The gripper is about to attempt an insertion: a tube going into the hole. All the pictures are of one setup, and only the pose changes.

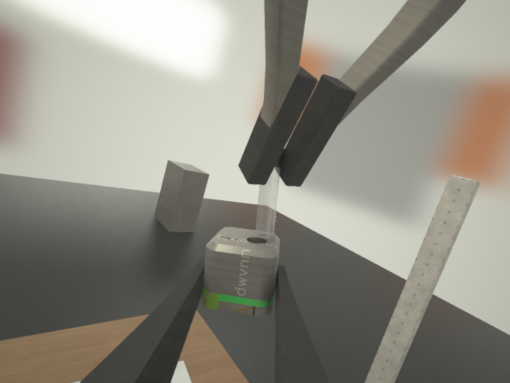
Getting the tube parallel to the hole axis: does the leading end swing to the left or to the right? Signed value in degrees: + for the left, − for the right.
1

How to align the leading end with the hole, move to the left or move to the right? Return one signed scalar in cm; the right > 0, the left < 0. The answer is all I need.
-0.31

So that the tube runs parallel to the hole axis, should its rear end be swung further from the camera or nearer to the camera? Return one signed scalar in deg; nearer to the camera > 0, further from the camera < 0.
2

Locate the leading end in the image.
(264, 236)

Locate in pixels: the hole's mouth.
(256, 240)

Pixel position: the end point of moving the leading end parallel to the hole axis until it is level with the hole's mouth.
(263, 239)

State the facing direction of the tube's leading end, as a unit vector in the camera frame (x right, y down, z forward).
[-0.09, 0.99, 0.09]

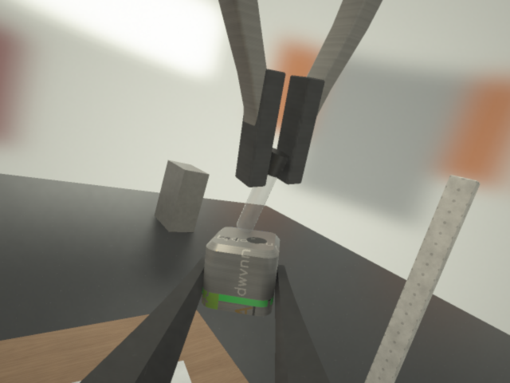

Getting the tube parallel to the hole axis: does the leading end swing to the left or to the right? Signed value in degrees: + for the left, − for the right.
-17

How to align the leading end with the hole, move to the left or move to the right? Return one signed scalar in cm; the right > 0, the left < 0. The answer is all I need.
0.64

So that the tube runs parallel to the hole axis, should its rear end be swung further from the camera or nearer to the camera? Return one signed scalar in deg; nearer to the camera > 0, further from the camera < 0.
-15

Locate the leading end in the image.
(244, 228)

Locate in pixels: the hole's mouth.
(256, 240)

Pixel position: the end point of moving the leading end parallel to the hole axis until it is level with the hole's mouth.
(243, 231)

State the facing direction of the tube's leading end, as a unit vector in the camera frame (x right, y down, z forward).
[-0.38, 0.85, 0.37]

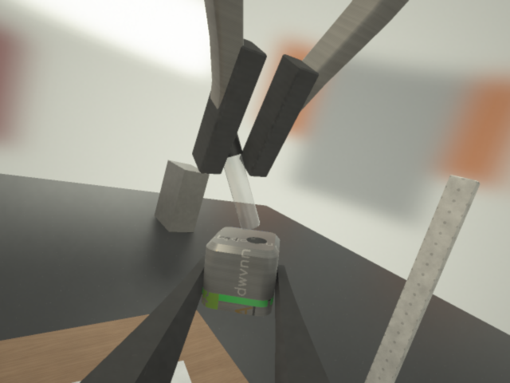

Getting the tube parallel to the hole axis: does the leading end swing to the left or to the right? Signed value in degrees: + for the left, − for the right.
21

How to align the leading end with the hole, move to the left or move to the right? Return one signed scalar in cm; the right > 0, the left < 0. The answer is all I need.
0.32

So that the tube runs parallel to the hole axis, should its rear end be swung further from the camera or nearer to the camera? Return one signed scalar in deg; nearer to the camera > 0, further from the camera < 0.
-5

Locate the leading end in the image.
(250, 226)

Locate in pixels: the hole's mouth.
(256, 240)

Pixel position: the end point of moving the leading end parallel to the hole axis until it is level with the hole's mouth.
(249, 241)

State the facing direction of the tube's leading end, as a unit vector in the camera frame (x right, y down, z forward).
[0.26, 0.95, 0.19]
